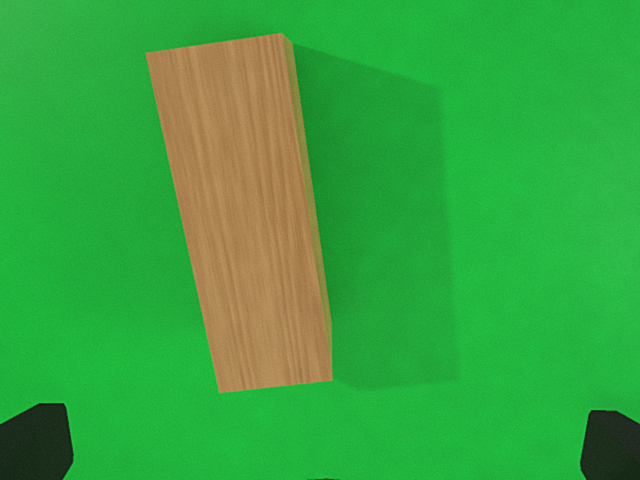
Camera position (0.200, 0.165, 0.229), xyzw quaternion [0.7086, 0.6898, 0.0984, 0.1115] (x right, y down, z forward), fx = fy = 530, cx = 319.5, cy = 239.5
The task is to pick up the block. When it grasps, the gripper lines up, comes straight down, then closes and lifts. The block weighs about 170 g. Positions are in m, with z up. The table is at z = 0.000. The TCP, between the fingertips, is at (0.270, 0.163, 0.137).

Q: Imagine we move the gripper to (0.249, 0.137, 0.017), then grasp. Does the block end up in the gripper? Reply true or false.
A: true

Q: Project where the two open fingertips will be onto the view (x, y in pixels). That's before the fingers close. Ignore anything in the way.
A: (134, 202) and (392, 204)
